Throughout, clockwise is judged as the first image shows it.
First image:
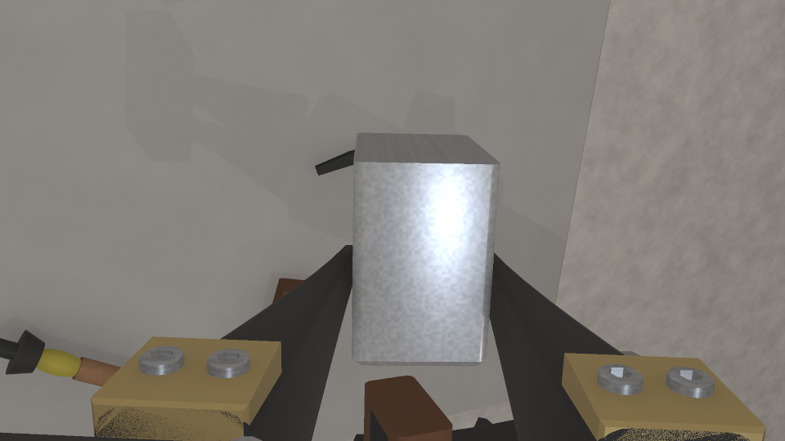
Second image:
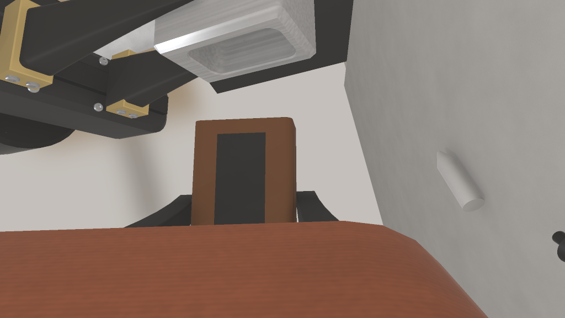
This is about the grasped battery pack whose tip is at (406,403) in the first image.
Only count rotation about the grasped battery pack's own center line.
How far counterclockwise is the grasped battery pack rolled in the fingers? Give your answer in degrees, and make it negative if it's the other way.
-7.7
